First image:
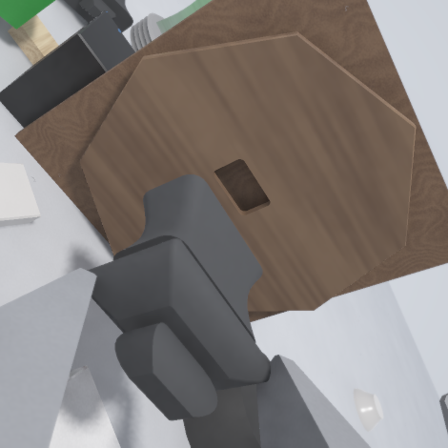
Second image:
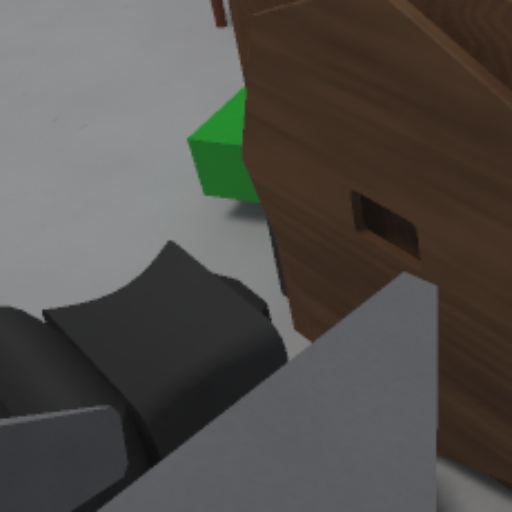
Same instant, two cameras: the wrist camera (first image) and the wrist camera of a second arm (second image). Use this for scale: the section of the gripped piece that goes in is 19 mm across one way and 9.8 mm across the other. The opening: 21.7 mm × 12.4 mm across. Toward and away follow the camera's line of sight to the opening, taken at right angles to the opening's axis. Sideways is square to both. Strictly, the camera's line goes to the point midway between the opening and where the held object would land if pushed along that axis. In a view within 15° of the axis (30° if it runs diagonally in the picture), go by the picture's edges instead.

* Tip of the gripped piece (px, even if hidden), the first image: (207, 225)
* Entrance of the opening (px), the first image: (241, 188)
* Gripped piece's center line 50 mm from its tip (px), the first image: (170, 364)
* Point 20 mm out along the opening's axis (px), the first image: (238, 221)
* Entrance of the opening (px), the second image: (384, 229)
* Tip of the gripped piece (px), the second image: (254, 300)
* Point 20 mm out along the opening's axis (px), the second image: (309, 276)
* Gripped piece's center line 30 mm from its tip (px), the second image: (115, 388)
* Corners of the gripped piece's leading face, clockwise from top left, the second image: (237, 278), (267, 302), (272, 322), (242, 298)
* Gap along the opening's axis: 28.4 mm
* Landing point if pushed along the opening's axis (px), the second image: (363, 234)
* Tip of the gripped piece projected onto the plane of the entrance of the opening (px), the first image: (217, 177)
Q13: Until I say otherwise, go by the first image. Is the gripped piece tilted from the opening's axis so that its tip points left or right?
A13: Right
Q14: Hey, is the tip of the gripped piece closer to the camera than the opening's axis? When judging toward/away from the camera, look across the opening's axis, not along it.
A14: Yes
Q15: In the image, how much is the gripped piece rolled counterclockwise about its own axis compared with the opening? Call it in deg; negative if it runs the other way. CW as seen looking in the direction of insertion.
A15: -2
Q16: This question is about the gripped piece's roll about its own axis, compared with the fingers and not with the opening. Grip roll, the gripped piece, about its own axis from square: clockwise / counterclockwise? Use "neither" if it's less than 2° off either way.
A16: Clockwise
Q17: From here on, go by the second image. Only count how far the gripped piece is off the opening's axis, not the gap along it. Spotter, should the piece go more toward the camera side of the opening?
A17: Yes
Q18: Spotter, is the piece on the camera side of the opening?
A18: No
